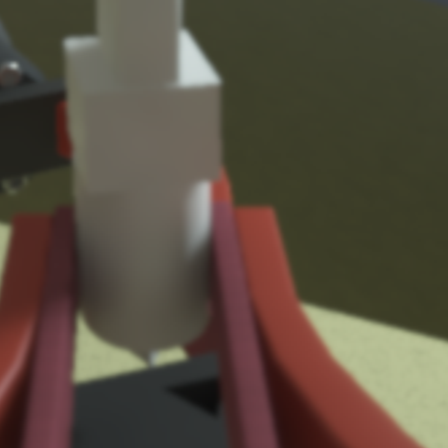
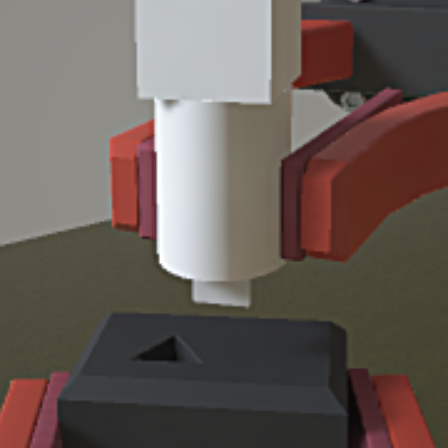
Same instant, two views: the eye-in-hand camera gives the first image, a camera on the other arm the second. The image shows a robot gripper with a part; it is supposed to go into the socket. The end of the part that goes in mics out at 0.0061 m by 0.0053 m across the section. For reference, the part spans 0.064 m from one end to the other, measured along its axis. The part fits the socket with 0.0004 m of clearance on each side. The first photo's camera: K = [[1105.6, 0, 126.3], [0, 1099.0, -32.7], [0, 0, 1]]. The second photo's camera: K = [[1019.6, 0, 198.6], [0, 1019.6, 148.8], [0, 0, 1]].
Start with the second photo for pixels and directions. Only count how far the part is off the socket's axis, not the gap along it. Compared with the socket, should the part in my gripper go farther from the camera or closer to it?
It should go farther from the camera.
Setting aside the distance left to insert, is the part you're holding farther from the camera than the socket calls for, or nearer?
Nearer
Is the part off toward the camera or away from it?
toward
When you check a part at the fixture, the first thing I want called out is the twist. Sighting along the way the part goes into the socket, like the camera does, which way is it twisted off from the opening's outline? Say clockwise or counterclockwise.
clockwise
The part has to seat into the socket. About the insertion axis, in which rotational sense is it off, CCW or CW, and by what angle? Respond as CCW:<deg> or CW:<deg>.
CW:8
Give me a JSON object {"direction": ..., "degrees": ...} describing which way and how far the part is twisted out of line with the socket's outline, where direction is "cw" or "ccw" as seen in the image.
{"direction": "cw", "degrees": 8}
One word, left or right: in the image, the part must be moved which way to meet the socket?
left
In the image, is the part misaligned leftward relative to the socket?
No
